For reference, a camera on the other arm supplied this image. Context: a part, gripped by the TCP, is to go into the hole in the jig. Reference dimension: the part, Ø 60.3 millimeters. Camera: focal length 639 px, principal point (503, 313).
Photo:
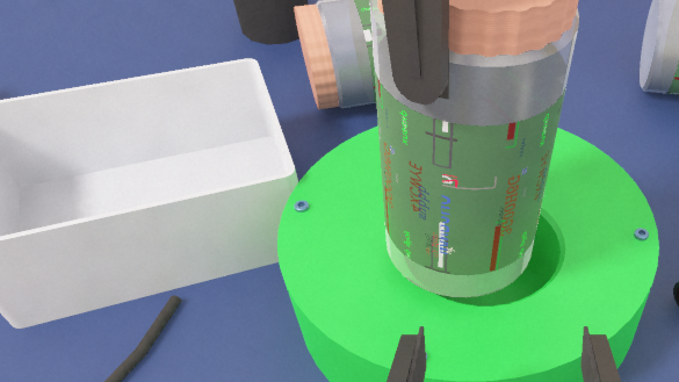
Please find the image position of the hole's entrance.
(484, 243)
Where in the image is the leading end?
(459, 242)
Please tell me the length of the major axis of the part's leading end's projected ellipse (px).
135 px
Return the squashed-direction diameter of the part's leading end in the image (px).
101 px
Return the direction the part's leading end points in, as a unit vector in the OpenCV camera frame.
[-0.10, 0.58, 0.81]
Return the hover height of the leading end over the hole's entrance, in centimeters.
0.58 cm
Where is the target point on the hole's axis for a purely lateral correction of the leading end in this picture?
(484, 233)
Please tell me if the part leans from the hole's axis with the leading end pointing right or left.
left
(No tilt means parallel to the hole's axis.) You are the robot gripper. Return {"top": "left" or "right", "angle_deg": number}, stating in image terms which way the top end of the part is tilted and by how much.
{"top": "right", "angle_deg": 3}
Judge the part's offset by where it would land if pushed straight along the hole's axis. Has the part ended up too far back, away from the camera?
No
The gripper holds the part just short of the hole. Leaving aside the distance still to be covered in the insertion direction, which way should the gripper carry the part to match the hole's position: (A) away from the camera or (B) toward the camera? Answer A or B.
A
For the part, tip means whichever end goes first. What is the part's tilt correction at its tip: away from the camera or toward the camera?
The tip needs 2° toward the camera.
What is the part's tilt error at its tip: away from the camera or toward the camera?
The tip is off by 2° away from the camera.
